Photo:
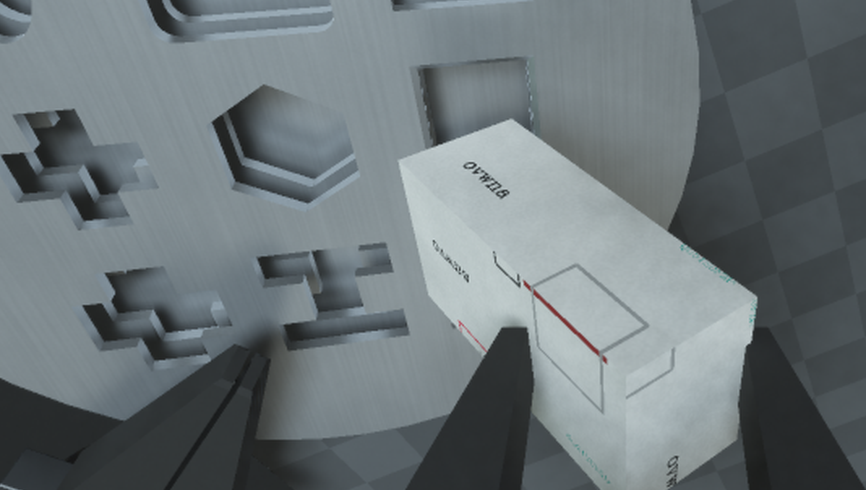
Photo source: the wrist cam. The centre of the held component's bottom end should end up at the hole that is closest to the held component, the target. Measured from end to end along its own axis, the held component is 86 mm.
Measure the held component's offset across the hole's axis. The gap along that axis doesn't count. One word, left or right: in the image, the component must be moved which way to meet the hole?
right
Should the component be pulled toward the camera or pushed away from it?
pushed
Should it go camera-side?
No.
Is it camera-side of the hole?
Yes.
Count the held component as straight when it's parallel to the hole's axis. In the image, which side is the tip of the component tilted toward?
Left
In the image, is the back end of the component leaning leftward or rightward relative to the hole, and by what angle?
Rightward, 28.0°
